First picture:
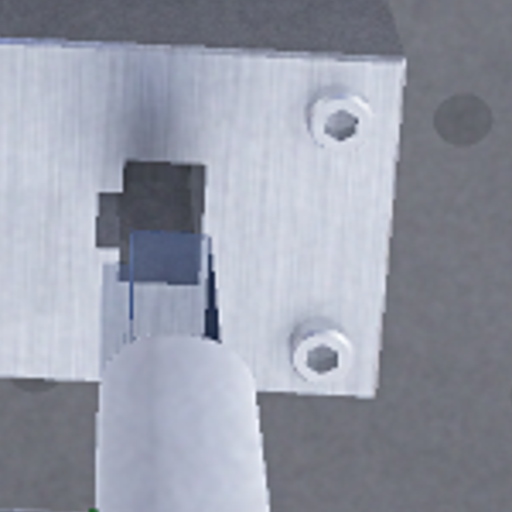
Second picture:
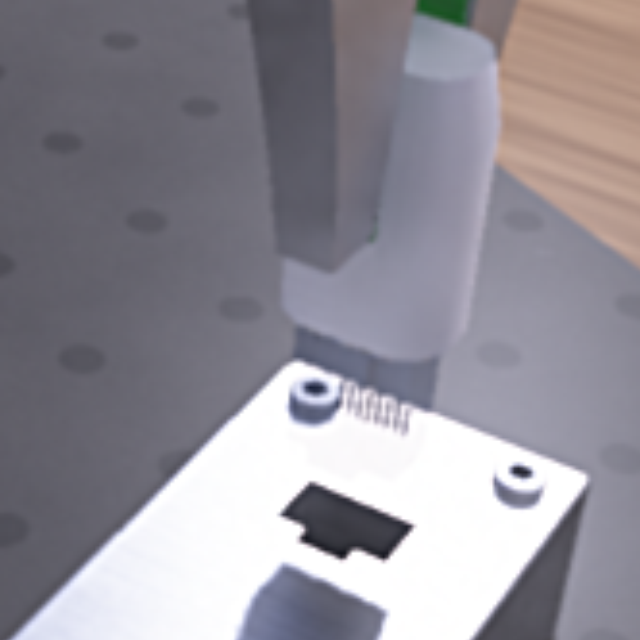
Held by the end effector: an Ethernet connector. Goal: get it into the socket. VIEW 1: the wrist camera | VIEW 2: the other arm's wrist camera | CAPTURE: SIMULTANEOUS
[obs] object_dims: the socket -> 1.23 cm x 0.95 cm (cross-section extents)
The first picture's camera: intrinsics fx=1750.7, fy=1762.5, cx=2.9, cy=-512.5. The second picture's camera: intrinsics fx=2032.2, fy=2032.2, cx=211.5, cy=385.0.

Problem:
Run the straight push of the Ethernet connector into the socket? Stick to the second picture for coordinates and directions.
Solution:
Yes. It's lined up and straight, so guide it straight in.
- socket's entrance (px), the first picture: (162, 223)
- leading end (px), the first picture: (166, 290)
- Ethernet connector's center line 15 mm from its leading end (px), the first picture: (174, 424)
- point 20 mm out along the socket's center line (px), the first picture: (173, 388)
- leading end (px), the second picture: (354, 445)
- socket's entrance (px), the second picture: (346, 520)
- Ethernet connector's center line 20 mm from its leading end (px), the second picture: (378, 269)
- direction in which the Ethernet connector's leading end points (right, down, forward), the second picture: [-0.06, 0.80, 0.60]
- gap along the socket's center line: 9.1 mm
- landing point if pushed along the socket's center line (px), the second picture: (344, 519)
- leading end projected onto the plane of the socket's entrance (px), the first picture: (162, 221)
